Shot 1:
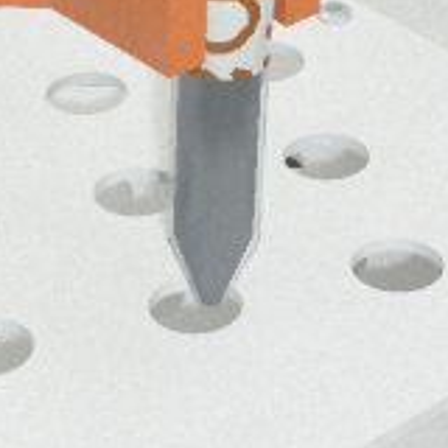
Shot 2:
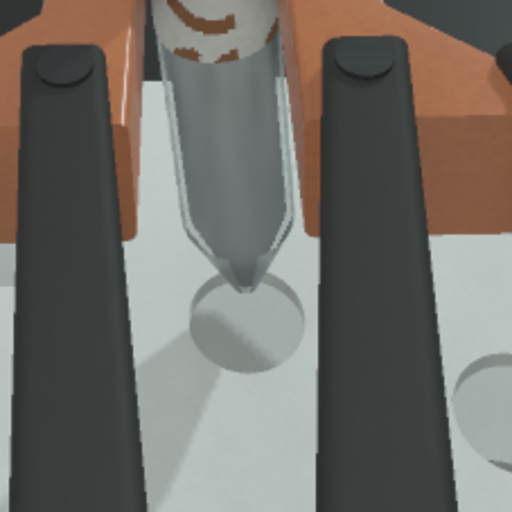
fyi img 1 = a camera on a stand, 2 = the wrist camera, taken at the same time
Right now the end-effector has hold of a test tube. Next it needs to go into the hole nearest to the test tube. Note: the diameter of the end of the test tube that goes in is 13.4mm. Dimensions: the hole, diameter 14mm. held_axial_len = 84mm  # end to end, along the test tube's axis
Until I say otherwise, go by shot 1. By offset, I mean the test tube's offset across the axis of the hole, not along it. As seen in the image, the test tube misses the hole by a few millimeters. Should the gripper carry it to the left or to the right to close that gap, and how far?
To the left, 2 mm

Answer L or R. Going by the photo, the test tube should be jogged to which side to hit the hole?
L

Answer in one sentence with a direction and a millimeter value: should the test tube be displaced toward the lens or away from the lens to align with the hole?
It should be displaced 3 mm away from the lens.

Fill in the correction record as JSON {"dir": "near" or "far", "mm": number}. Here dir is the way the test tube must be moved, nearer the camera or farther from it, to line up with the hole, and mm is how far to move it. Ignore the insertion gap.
{"dir": "far", "mm": 3}

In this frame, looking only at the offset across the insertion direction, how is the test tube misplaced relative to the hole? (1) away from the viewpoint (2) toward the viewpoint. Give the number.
2

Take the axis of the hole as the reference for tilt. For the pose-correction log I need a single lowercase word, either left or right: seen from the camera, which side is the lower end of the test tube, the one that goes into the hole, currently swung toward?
left

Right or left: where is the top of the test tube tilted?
right
